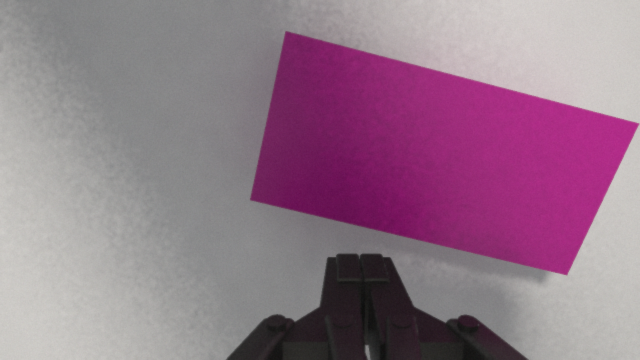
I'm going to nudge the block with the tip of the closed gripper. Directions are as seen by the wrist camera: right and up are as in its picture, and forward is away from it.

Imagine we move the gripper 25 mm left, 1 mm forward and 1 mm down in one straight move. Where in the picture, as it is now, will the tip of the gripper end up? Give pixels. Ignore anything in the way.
(280, 285)

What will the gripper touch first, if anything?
Nothing

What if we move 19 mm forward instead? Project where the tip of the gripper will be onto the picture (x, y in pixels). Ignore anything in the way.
(353, 270)

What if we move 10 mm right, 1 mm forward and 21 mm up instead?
(389, 219)
